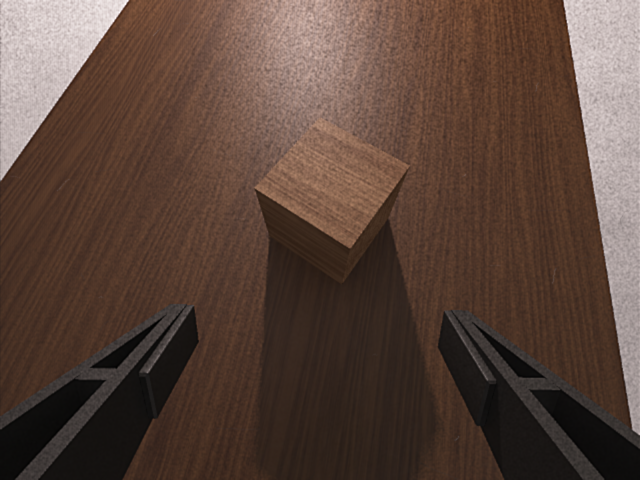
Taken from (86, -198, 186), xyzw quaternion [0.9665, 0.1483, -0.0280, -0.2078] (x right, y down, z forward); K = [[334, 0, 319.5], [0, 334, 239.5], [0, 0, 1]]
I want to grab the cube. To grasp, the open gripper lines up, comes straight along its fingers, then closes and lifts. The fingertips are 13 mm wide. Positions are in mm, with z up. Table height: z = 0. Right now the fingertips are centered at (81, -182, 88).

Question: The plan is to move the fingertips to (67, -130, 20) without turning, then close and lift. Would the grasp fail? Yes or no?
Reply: Yes

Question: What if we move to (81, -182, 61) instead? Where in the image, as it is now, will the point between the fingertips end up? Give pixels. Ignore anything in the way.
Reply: (318, 339)

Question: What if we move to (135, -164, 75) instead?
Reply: (493, 332)

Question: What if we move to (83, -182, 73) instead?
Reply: (324, 335)

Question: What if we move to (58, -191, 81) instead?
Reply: (237, 336)

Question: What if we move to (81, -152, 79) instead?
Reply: (344, 247)

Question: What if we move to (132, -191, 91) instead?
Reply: (499, 422)

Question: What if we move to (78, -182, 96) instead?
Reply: (306, 317)

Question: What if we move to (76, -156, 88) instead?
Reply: (327, 242)
